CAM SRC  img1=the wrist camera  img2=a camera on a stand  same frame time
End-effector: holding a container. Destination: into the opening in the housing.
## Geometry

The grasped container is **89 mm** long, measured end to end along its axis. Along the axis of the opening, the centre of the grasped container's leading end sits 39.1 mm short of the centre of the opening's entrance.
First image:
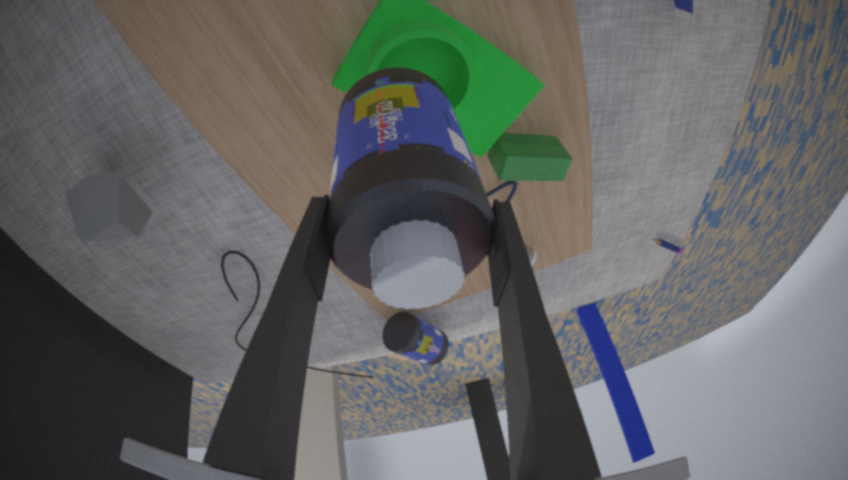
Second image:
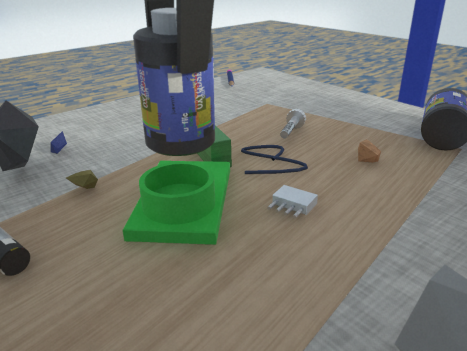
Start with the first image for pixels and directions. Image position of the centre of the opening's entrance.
(423, 82)
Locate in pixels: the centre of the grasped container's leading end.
(395, 117)
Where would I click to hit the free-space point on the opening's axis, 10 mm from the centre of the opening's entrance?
(426, 89)
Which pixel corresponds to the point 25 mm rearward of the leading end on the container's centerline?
(399, 148)
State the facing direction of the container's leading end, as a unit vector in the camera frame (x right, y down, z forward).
[-0.14, -0.76, 0.64]
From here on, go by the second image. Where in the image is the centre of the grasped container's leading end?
(180, 141)
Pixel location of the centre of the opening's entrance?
(176, 178)
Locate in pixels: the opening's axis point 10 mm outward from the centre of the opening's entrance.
(175, 167)
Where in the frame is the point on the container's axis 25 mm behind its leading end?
(178, 108)
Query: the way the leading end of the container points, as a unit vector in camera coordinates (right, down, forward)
[0.00, 0.87, 0.50]
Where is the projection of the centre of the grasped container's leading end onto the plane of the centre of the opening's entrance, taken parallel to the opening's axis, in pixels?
(184, 188)
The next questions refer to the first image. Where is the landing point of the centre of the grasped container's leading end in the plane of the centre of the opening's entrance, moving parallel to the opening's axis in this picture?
(387, 82)
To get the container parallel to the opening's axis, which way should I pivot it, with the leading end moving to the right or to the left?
Left
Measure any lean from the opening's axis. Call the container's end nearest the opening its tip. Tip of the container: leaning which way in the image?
Right
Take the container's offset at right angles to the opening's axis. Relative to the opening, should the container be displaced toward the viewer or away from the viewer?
Away from the viewer
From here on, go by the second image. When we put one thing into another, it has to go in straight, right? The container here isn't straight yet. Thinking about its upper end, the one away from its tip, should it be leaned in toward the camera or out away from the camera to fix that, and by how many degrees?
Out away from the camera, 2 degrees.
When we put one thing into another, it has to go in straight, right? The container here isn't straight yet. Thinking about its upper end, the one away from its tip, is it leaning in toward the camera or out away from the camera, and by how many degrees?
In toward the camera, 2 degrees.
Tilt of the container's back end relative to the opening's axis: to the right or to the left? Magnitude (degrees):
Right, 1 deg
